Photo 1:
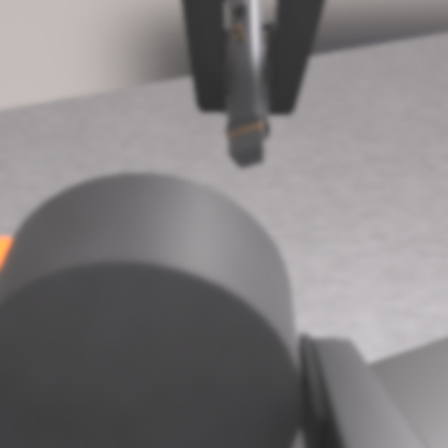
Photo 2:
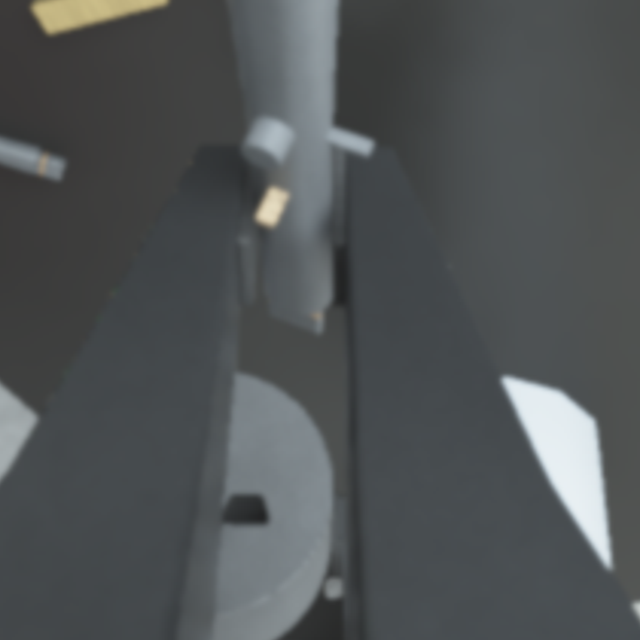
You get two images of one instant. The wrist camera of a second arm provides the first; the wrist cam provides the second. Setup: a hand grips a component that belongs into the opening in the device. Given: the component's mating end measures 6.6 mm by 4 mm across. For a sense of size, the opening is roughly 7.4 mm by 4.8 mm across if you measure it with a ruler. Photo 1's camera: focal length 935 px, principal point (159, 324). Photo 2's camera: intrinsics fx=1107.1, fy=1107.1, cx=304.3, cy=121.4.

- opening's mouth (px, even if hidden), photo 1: (193, 283)
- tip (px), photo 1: (248, 157)
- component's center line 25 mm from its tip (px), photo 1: (246, 82)
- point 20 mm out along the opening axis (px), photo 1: (197, 211)
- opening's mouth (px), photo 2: (245, 509)
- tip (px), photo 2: (300, 310)
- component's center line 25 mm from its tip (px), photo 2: (295, 220)
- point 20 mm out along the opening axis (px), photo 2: (239, 452)
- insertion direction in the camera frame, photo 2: [0.00, 0.65, 0.76]
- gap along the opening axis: 50 mm
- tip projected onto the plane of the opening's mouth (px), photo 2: (302, 479)
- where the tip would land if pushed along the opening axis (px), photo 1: (255, 317)
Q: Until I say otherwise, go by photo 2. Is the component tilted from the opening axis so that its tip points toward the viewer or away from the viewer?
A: away
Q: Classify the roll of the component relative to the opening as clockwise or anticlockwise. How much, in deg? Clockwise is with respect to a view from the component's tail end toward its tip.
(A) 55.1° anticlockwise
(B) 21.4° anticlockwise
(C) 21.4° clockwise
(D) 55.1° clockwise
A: C
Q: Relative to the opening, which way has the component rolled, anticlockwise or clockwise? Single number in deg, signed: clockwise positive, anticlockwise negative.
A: 21.4
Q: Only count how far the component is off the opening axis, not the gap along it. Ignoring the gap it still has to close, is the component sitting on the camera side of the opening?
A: No
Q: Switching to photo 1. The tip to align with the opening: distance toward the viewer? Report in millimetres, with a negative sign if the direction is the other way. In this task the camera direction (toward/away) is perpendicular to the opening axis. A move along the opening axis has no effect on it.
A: 5
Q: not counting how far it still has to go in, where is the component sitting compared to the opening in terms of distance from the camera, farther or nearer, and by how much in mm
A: farther, 5 mm
